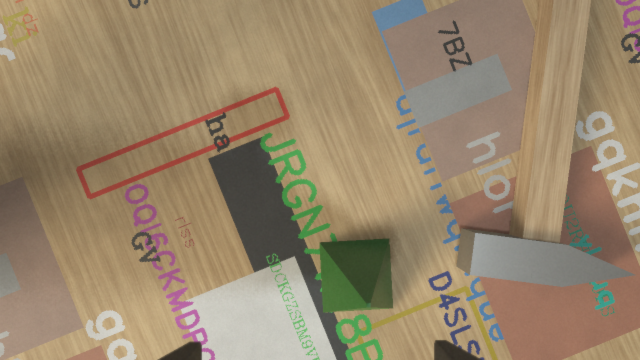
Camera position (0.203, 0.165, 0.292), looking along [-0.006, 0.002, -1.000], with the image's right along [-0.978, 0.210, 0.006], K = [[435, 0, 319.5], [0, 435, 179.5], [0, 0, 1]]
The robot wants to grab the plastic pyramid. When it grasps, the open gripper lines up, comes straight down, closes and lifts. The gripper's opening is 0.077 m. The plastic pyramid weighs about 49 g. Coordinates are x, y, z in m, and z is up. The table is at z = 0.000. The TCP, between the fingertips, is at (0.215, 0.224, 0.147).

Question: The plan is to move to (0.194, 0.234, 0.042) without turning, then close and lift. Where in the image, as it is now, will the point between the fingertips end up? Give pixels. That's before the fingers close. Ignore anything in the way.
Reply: (357, 294)

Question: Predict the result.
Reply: It's held firmly, and lifts cleanly.

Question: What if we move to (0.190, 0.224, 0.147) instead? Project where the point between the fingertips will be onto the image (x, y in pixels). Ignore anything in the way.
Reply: (392, 344)

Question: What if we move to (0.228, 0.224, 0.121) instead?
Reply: (284, 339)
